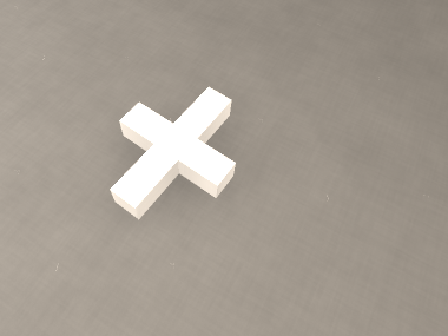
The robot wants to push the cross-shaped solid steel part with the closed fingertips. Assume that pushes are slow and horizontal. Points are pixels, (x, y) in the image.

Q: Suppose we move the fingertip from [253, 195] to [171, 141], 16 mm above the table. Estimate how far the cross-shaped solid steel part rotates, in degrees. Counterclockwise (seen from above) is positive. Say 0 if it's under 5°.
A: 0
